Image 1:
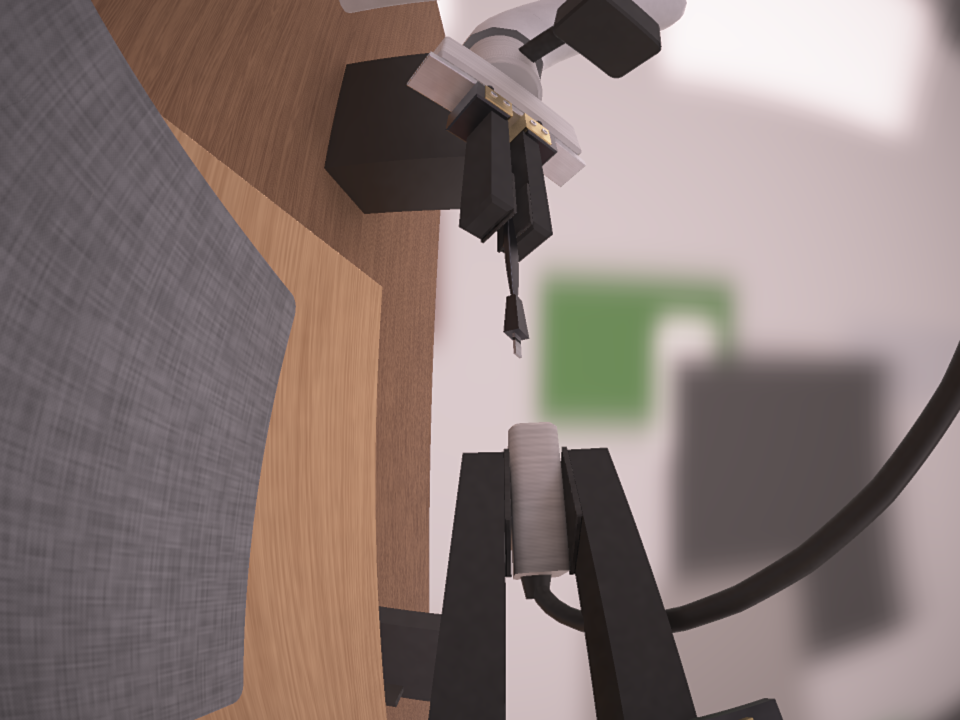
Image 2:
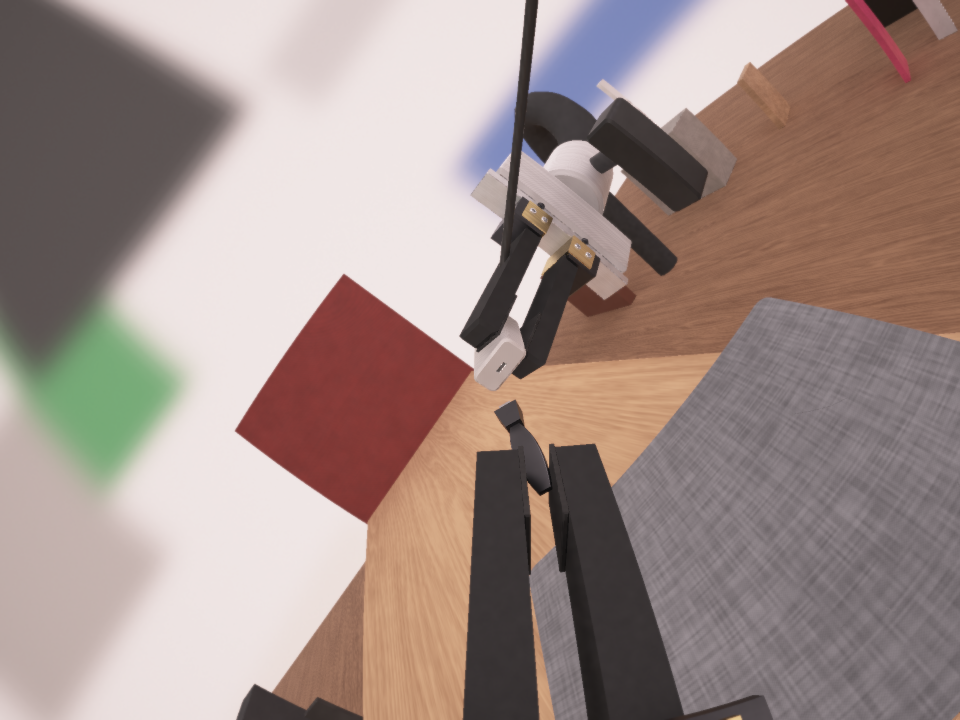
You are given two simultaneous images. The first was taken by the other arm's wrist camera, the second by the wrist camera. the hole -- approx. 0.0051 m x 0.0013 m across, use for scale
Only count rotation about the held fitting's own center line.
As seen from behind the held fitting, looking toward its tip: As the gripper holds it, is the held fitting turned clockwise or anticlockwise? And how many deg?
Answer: Anticlockwise, 25°
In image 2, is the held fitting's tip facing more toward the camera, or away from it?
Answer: Away
